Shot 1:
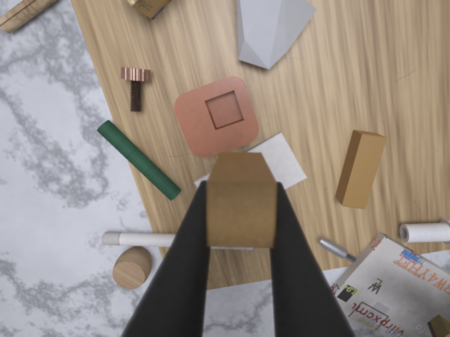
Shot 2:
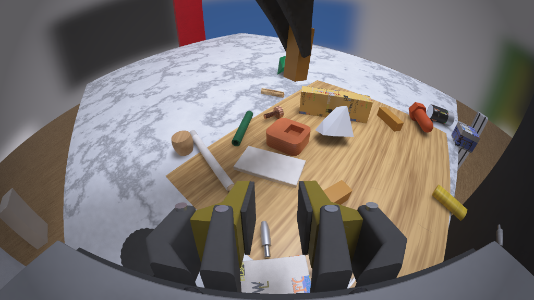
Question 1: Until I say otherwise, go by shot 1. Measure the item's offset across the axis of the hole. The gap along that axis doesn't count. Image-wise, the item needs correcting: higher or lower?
Higher
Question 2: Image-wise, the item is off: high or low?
Low
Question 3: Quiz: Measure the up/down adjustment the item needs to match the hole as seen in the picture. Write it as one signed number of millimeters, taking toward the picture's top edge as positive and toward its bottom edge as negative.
+17 mm
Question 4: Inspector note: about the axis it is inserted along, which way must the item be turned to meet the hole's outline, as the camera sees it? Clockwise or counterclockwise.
counterclockwise
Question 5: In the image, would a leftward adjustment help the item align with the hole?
Yes
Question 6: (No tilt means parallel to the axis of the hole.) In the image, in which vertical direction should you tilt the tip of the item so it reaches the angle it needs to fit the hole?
Up
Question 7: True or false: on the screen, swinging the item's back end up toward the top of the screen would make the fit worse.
True
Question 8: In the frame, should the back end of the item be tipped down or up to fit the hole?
down
